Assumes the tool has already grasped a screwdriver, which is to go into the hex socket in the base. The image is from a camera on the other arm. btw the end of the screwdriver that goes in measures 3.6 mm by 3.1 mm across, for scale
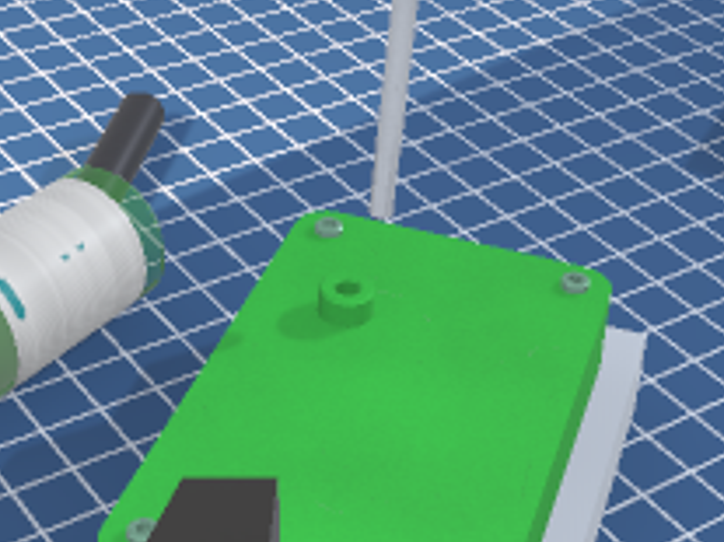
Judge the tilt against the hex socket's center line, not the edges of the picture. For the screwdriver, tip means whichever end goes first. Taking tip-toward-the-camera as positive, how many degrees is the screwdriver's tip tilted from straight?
11 degrees
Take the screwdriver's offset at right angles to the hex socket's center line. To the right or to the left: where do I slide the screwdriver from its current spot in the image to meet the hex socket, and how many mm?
To the left, 4.1 mm
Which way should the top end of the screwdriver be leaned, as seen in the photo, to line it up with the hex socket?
Left
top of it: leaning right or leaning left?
right
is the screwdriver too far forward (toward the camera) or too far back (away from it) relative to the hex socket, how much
too far back, 4.8 mm
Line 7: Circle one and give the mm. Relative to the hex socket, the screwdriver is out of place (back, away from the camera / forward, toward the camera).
Back, away from the camera, 4.8 mm
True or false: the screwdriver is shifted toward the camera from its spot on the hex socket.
False
